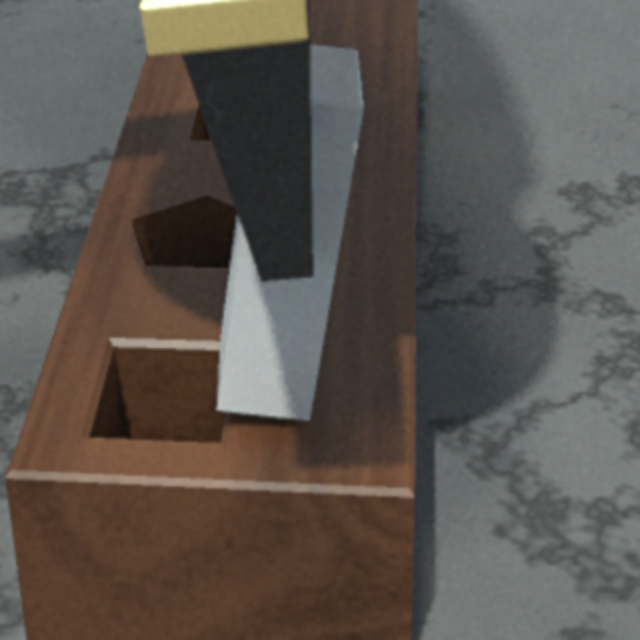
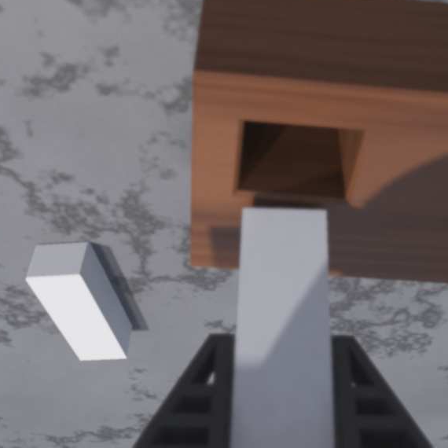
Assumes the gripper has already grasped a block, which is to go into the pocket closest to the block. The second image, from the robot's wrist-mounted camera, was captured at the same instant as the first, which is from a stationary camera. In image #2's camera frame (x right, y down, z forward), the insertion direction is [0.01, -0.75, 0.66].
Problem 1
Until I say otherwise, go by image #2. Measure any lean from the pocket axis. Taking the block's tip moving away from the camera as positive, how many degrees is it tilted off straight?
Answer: -9°
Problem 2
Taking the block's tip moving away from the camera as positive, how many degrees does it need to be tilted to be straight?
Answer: 9°
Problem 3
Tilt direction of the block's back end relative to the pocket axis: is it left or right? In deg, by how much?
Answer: Left, 1°
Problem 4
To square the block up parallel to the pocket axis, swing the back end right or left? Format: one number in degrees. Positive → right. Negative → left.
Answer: +1
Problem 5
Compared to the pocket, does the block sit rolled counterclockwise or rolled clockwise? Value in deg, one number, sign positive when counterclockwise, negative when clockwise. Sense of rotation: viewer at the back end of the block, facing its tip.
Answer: +5
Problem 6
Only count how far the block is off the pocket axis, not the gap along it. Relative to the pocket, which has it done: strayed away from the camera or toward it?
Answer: away
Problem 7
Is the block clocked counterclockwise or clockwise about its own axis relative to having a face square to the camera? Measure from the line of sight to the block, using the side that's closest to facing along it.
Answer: Clockwise
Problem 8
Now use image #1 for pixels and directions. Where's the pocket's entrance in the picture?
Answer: [164, 388]
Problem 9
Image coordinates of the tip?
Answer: [263, 381]
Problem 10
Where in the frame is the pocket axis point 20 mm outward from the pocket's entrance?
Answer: [157, 280]
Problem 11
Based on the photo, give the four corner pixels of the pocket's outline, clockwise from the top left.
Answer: [113, 341], [236, 345], [220, 439], [87, 433]
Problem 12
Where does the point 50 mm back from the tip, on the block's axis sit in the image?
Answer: [307, 93]
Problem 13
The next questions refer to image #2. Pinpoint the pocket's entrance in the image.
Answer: [298, 165]
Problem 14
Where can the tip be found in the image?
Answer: [283, 224]
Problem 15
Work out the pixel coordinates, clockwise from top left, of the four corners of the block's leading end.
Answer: [245, 207], [323, 209], [318, 240], [245, 237]
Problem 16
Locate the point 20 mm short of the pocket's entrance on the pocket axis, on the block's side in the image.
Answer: [300, 240]
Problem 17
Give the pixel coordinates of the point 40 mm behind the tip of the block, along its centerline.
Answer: [281, 405]
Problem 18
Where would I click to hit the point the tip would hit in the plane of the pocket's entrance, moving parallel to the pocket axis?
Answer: [283, 214]
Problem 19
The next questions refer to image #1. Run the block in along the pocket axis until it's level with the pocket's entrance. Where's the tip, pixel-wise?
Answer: [263, 396]
